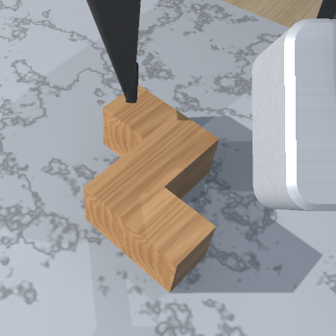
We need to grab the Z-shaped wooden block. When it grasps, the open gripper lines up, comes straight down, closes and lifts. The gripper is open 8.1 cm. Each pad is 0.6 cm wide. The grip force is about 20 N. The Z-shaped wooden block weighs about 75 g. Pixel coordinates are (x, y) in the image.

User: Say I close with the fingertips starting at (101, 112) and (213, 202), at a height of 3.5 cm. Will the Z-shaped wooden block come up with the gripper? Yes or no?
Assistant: No
